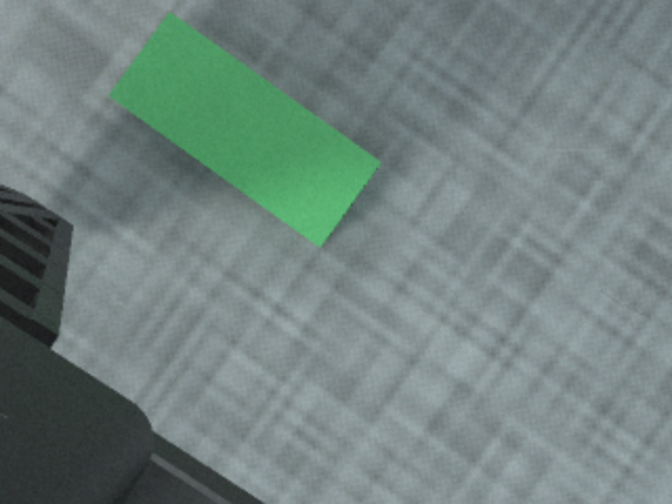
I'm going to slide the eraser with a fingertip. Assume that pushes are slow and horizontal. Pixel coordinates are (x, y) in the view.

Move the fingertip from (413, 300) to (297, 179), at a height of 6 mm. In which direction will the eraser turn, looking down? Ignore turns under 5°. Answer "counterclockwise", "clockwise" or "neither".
neither
